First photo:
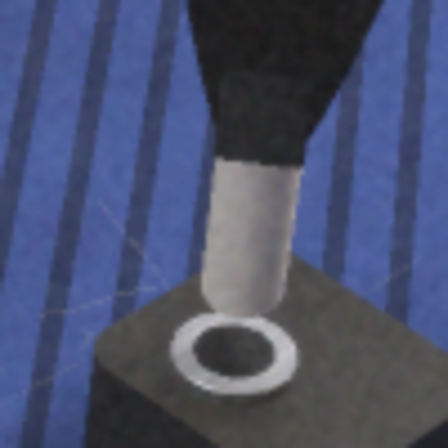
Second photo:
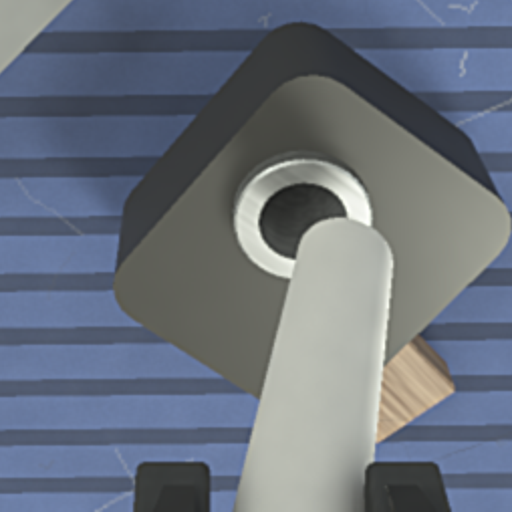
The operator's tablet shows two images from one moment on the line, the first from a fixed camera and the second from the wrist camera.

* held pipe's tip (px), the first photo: (242, 285)
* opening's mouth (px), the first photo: (234, 351)
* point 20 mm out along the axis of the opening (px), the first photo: (247, 260)
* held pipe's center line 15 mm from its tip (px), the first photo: (250, 230)
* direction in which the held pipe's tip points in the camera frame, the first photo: [0.03, 0.48, 0.88]
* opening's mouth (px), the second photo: (303, 222)
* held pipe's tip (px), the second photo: (344, 259)
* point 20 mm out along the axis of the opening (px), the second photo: (316, 300)
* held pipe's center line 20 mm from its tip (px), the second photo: (330, 344)
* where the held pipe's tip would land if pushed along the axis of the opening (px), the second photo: (336, 221)
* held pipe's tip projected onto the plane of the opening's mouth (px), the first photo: (236, 331)
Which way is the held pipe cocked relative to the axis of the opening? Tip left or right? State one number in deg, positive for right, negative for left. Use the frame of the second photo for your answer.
13
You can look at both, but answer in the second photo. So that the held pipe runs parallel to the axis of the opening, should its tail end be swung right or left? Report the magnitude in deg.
right, 13°
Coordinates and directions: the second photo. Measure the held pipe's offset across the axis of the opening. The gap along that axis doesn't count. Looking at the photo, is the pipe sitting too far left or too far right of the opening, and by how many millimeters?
Too far right, 5.3 mm
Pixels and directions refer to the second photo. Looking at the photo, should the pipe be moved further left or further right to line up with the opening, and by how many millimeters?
Further left, 5.3 mm
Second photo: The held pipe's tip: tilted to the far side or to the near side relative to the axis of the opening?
far side
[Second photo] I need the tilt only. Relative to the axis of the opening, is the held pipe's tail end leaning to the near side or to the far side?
near side
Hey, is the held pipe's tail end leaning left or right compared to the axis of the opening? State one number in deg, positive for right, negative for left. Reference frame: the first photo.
-1
